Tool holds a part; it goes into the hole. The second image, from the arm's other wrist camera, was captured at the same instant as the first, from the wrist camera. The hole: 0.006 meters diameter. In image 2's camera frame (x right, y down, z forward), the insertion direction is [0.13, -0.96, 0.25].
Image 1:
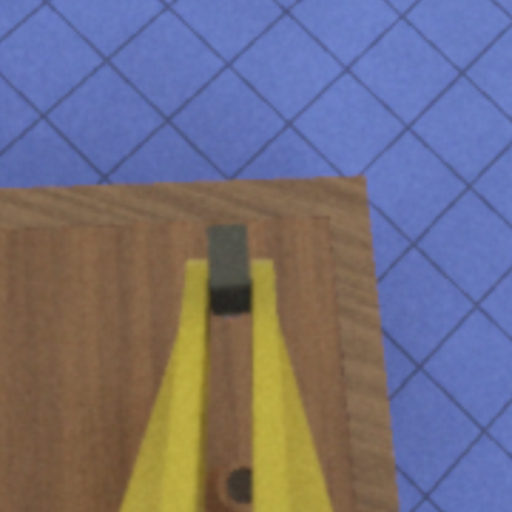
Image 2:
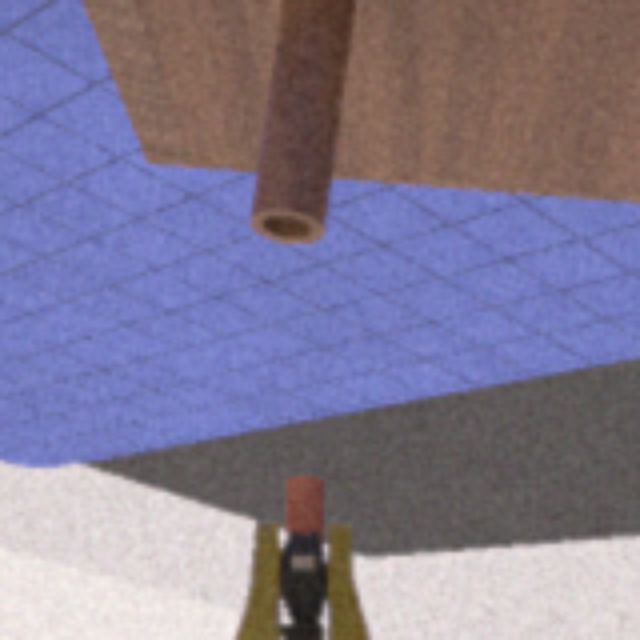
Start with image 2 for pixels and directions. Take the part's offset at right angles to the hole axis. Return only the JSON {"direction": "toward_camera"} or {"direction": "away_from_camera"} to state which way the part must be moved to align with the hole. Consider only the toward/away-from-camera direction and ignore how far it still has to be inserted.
{"direction": "toward_camera"}

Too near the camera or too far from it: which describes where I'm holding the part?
Too far from it.

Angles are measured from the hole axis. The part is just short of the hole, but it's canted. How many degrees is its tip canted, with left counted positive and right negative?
+7°
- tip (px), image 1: [231, 303]
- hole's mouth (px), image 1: [243, 485]
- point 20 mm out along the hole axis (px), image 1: [260, 481]
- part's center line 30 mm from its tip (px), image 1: [228, 261]
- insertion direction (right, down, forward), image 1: [-0.13, 0.25, 0.96]
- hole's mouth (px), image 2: [286, 227]
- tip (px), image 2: [305, 480]
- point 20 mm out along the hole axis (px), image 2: [264, 384]
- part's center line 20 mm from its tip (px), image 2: [304, 627]
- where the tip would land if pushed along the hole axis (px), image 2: [327, 317]
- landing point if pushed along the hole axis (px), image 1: [215, 327]
